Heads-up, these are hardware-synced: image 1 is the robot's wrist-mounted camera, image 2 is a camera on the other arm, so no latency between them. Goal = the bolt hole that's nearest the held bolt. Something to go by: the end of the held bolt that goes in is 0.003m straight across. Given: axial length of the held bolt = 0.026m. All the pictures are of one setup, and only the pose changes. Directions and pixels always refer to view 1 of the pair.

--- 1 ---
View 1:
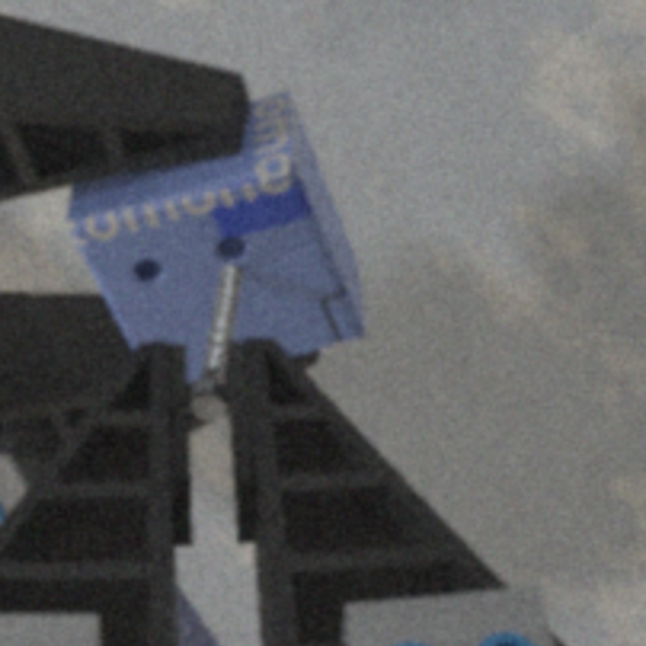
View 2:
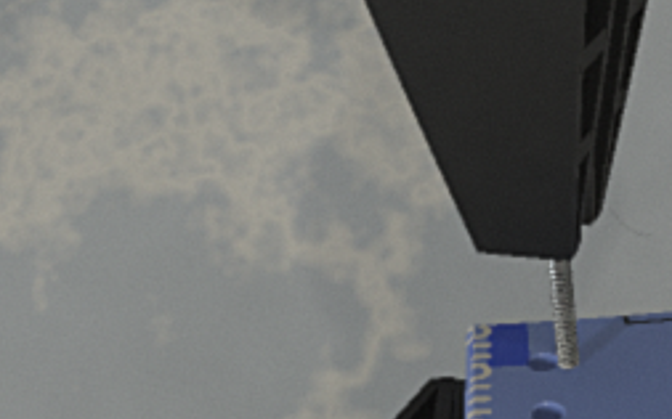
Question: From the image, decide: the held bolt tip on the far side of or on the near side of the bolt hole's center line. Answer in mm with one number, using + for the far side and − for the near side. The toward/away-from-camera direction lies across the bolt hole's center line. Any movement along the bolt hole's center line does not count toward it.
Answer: +4

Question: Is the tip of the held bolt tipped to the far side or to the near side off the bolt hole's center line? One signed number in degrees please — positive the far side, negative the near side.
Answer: 0

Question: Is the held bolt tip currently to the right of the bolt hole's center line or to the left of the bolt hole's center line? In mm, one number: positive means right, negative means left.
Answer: 0
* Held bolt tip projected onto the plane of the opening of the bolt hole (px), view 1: (232, 270)

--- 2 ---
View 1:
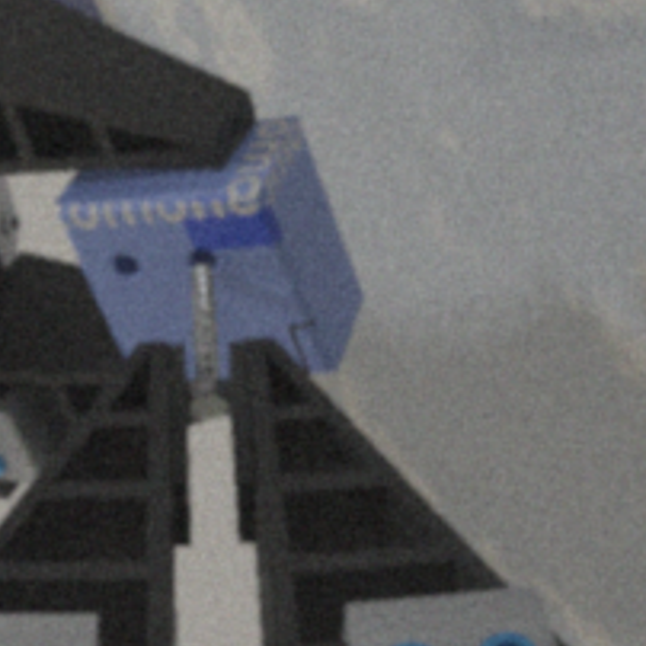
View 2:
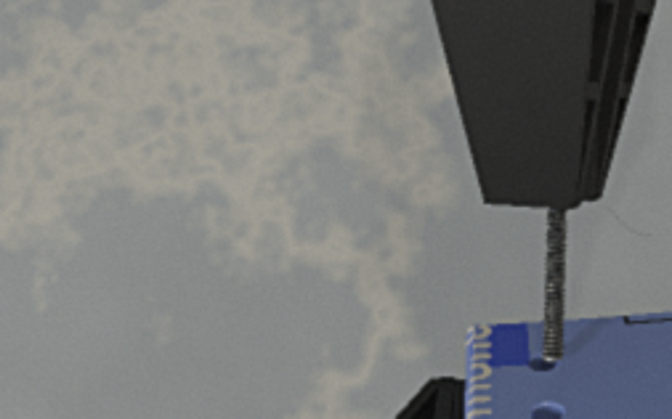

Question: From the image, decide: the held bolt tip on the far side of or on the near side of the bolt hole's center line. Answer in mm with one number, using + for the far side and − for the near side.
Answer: +1

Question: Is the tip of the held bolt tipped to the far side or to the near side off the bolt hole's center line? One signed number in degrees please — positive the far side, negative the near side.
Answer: +9

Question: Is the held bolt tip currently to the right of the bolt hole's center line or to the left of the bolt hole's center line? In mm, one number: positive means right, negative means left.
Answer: +1
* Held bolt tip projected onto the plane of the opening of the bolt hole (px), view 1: (203, 269)
